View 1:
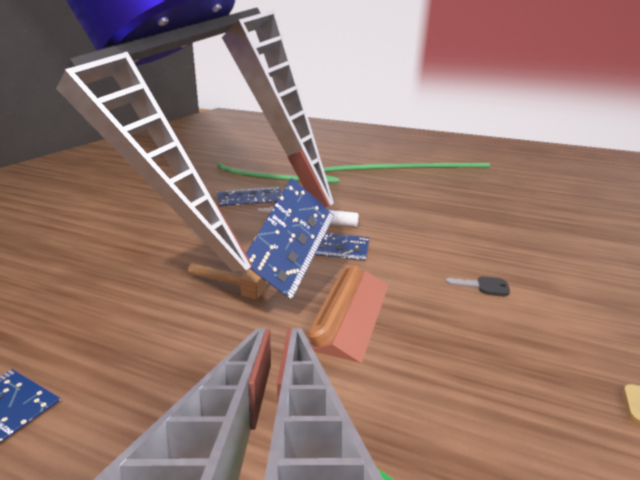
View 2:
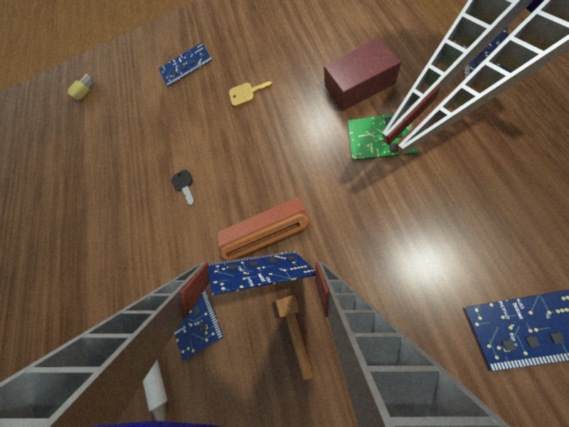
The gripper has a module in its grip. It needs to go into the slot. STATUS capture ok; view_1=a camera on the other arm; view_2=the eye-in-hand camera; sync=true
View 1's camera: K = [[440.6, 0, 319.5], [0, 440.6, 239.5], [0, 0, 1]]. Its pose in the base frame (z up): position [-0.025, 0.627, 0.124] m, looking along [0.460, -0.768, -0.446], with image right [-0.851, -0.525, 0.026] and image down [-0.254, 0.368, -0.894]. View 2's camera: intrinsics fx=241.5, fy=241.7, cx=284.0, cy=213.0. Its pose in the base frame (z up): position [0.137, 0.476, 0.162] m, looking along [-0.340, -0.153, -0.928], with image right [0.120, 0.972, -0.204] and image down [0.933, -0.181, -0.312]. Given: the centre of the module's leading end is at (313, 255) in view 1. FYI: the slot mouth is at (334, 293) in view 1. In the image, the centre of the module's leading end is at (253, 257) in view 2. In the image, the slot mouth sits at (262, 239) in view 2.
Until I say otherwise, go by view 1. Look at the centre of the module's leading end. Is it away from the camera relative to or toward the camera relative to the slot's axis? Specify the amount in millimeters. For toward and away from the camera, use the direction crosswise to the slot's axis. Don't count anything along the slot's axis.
7.5 mm away
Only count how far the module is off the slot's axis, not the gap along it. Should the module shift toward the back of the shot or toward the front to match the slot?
Toward the front
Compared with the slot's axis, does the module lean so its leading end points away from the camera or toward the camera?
Away
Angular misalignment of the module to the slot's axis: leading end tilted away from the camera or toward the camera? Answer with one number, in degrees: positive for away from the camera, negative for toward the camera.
9
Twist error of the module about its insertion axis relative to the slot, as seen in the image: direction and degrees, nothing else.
clockwise 24°
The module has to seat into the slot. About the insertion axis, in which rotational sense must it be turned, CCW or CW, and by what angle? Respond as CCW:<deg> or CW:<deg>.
CCW:24
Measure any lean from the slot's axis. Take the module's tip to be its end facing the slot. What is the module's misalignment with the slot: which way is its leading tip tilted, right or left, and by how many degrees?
Right, 20 degrees
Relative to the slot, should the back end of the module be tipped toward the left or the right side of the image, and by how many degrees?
Toward the right side, 20 degrees
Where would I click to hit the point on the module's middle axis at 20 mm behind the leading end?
(290, 236)
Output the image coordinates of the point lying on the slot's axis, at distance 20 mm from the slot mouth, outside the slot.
(320, 267)
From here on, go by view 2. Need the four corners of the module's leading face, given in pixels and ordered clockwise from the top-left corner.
(208, 263), (292, 250), (292, 252), (208, 265)
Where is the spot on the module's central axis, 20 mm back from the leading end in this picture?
(260, 269)
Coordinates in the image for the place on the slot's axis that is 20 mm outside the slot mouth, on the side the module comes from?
(260, 247)
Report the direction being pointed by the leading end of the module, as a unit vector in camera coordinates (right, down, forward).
[-0.36, -0.24, 0.90]
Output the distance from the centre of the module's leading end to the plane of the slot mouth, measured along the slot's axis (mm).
26.5
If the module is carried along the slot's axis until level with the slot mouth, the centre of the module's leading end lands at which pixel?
(257, 246)
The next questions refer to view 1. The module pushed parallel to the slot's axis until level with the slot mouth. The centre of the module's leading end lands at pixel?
(332, 289)
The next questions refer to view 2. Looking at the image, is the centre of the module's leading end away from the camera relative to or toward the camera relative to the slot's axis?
Away
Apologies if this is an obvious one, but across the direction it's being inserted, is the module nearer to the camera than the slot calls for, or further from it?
further
